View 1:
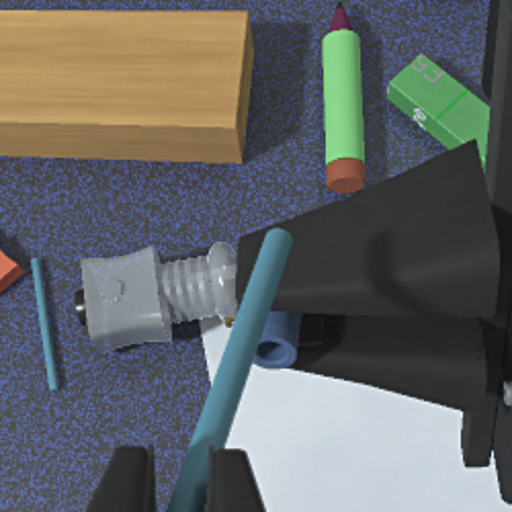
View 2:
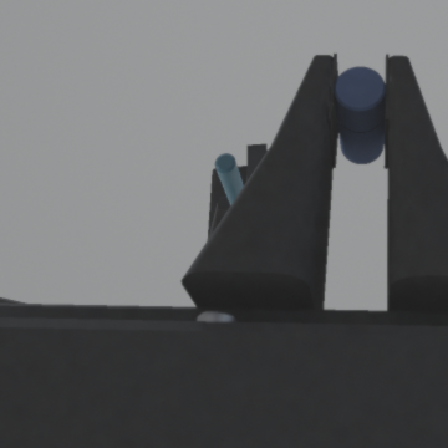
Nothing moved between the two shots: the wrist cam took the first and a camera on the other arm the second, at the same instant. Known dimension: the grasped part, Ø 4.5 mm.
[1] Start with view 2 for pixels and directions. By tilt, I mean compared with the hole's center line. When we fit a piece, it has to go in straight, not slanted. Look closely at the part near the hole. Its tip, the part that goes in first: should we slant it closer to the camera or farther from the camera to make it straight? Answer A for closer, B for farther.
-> B

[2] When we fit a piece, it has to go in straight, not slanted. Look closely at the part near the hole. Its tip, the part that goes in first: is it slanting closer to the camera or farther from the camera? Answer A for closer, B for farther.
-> A

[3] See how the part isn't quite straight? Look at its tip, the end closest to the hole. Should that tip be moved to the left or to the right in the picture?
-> Left

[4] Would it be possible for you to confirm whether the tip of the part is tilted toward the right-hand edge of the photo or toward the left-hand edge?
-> It is tilted toward the right-hand edge.

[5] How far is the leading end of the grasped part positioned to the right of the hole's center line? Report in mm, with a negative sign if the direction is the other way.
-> -29.6
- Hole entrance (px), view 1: [270, 353]
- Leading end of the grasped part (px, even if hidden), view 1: [279, 237]
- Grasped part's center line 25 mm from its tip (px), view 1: [245, 337]
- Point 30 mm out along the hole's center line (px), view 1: [250, 484]
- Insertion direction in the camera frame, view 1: [0.17, -0.77, 0.61]
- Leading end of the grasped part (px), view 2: [225, 162]
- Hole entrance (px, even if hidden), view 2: [362, 143]
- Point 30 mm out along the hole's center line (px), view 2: [364, 194]
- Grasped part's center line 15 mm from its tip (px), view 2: [232, 183]
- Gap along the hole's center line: 0.6 mm
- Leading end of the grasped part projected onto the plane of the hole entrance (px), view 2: [224, 161]
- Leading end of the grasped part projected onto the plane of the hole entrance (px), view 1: [280, 235]

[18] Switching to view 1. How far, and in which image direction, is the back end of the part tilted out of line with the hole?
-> 6° to the left

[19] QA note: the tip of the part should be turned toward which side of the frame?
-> Left
